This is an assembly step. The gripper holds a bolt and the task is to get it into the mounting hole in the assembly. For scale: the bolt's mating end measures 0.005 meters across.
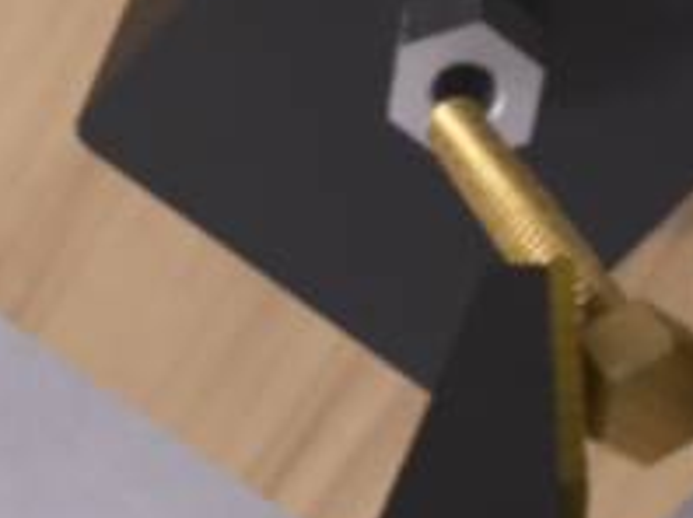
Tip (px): (453, 124)
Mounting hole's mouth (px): (466, 94)
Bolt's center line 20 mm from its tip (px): (550, 258)
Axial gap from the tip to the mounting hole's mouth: 5 mm
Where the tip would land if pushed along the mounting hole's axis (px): (455, 92)
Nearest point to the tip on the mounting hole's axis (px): (465, 127)
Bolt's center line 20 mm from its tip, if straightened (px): (447, 283)
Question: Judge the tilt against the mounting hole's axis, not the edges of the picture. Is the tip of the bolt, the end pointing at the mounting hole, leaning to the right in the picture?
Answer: No
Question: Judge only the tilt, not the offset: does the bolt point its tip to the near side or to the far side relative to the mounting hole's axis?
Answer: Far side
